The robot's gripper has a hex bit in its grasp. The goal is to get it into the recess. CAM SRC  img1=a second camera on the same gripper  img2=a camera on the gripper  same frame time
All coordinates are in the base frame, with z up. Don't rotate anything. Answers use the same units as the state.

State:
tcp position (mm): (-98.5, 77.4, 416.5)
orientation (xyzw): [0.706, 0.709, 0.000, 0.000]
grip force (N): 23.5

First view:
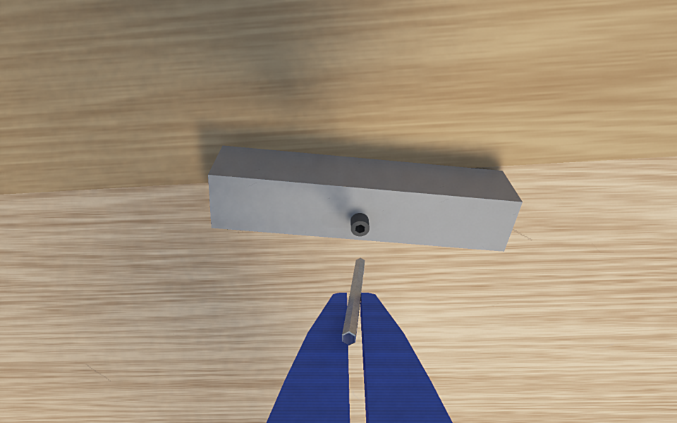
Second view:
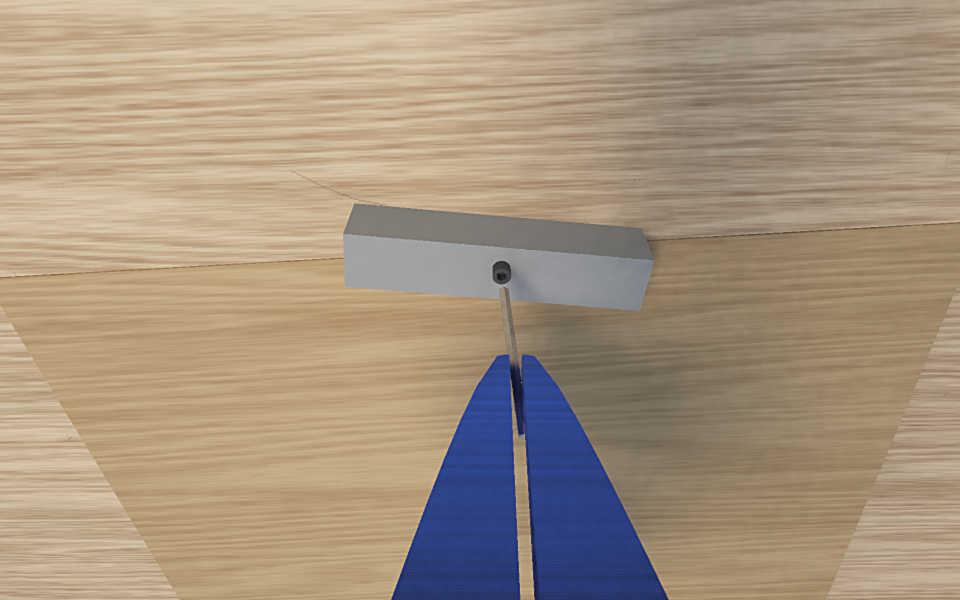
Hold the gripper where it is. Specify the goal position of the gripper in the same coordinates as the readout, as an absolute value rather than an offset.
(-98.5, 77.4, 416.5)
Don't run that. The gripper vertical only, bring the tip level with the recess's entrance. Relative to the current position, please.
(0.0, 0.0, -12.8)
